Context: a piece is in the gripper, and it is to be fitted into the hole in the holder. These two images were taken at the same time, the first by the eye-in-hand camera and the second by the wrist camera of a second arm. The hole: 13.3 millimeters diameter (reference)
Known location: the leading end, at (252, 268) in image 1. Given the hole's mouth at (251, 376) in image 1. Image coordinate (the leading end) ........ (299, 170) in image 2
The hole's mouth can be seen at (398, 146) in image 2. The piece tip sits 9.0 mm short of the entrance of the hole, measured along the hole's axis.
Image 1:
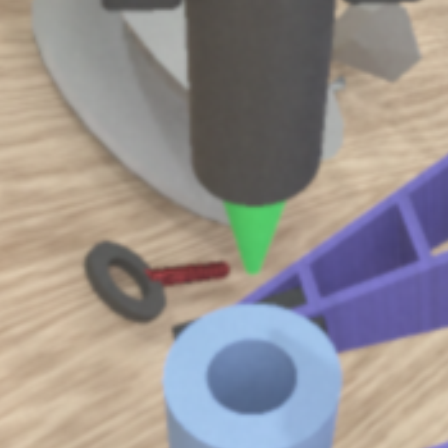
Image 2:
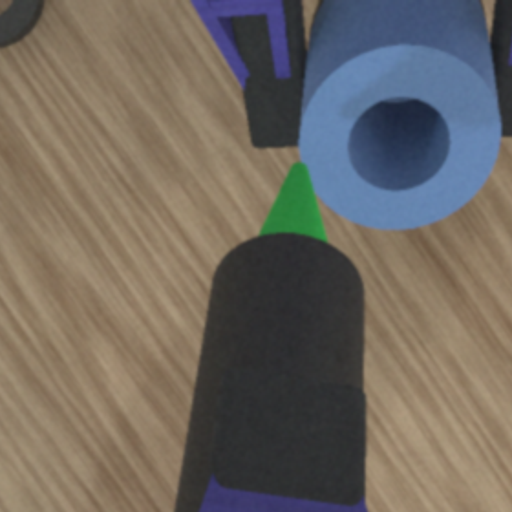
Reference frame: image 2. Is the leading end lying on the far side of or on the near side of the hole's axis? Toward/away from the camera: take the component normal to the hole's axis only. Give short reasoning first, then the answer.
Image 2: leading end at (299, 170), hole at (398, 146)
Image 1: leading end at (252, 268), hole at (251, 376)
Let g be the gap along the axis, d the offset away from image 2's camera, and s the offset to the right in image 2
s ≈ -12.5 mm
In image 2 it looks 1.9 mm out along the axis: 0.53 g + 0.84 d + 0.08 s = 1.9
In image 1 it looks 15.5 mm out along the axis: 0.54 g - 0.17 d - 0.82 s = 15.5
Solving: g = 9.0 mm, d = -2.2 mm
Final answer: Near side
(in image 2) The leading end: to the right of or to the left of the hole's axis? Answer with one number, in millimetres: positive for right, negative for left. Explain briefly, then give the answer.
Leading end at (299, 170), hole at (398, 146)
Gap along the axis ≈ 9.0 mm
Pushed straight in, it lands at (303, 128)
Its miss has a component of 96.1 px left
Scale that way ≈ 7.7 px/mm
Offset = 96.1 / 7.7 = 12.5 mm
Final answer: -12.5
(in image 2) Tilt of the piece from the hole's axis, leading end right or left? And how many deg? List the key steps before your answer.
Leading end at (299, 170)
30 mm back along its center line: (283, 341)
If it were straight, that would be at (283, 341)
The difference has a component of 0.7 px right
At about 9.61 px/mm, that's 0.7 / 9.61 = 0.1 mm
Its rear end leans asin(0.1 / 30) = 0° that way
Final answer: 0°
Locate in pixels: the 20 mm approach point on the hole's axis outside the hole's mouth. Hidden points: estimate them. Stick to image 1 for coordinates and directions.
(254, 293)
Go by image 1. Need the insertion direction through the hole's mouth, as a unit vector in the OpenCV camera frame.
[0.09, 0.46, 0.88]
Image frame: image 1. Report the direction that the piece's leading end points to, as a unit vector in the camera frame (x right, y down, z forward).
[0.09, 0.46, 0.89]
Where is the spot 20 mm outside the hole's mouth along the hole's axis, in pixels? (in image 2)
(400, 244)
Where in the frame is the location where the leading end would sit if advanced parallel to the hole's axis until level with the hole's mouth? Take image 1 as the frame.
(251, 305)
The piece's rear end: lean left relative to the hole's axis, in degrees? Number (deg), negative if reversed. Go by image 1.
0
